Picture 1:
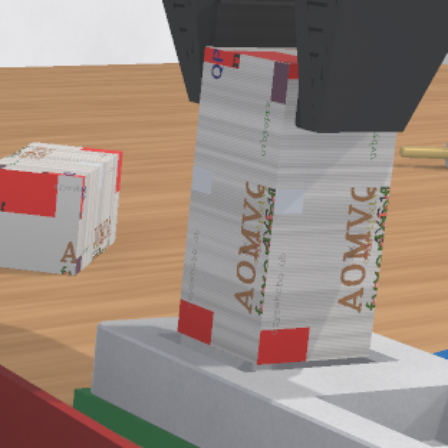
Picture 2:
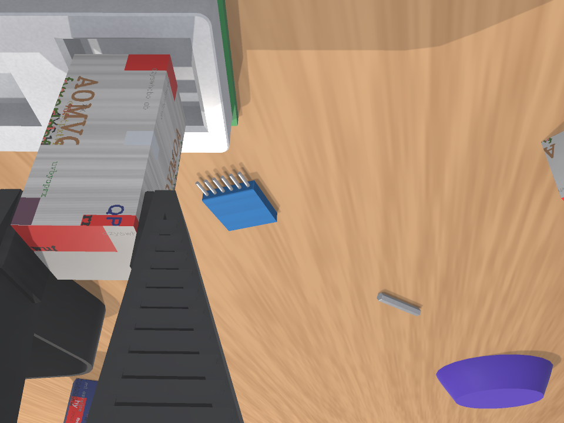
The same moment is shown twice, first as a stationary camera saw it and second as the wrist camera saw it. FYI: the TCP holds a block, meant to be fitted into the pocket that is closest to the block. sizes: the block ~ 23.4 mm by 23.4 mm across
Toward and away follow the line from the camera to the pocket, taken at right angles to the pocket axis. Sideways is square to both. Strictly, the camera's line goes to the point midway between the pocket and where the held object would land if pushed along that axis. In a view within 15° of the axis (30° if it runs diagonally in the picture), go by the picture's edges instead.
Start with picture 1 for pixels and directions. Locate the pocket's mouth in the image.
(266, 343)
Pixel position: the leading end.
(271, 344)
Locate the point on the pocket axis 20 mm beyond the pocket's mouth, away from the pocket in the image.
(279, 229)
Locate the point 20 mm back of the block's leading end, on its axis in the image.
(284, 229)
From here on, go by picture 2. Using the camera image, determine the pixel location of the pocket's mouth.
(138, 89)
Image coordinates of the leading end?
(134, 90)
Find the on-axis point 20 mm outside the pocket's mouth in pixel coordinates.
(124, 147)
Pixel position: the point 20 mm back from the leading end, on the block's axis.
(119, 148)
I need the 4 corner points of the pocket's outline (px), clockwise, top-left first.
(61, 42), (185, 42), (203, 129), (100, 128)
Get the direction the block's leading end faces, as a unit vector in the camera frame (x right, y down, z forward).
[0.02, -0.83, 0.55]
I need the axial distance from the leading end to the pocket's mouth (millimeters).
0.1 mm
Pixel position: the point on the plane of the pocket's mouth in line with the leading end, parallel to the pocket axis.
(134, 90)
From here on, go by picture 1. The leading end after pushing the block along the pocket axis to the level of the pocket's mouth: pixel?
(271, 344)
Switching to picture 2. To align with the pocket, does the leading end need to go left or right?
Right
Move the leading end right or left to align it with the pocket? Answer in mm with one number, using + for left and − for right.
-1.0
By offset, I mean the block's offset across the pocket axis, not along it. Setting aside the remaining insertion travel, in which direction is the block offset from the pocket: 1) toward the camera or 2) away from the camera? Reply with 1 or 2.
2
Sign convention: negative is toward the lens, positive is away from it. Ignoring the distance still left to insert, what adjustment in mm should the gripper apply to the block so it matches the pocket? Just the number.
-0.7
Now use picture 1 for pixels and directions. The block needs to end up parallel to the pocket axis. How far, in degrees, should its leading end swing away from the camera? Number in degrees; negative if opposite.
0
